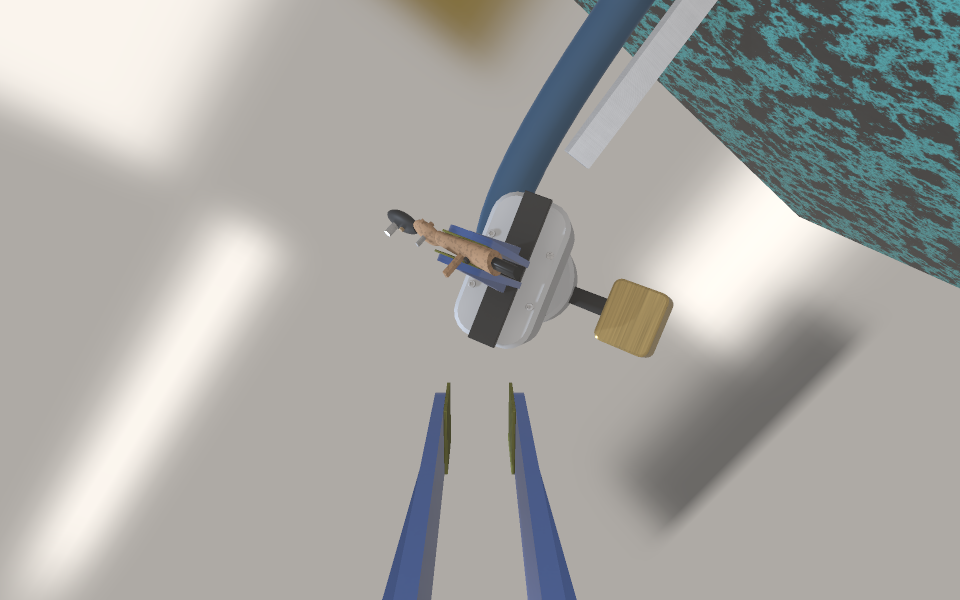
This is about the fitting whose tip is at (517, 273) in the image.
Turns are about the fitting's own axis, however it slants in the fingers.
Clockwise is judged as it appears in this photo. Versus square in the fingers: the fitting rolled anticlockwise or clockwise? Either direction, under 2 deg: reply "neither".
Clockwise
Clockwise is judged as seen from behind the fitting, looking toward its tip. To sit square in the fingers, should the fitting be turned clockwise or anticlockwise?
Clockwise
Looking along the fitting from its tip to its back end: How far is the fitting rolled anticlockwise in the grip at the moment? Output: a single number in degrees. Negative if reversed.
-28
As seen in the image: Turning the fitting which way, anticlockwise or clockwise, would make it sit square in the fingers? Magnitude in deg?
28 deg anticlockwise
